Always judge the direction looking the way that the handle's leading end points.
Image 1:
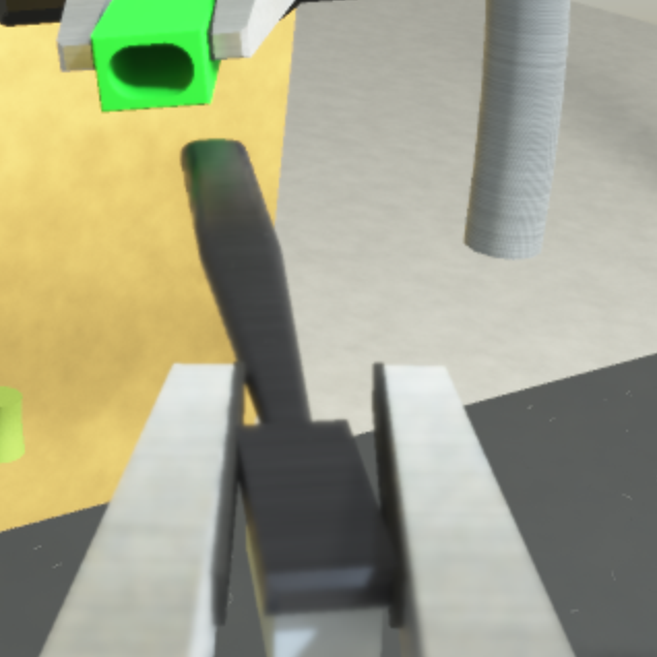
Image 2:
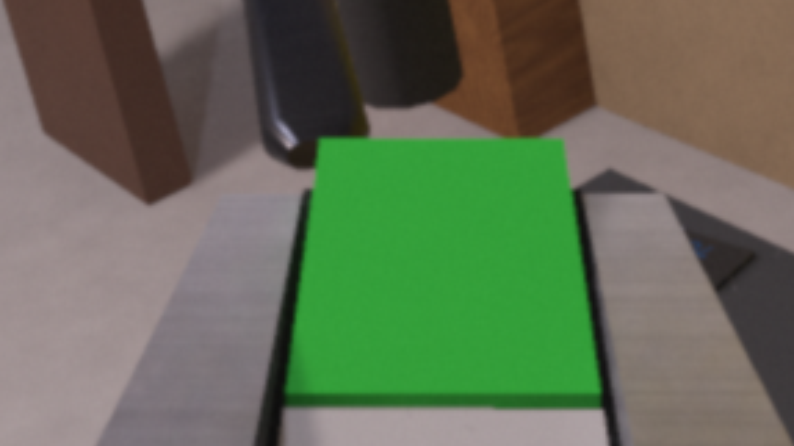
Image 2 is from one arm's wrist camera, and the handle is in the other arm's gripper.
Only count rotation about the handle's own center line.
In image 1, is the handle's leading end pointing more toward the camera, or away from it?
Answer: Away
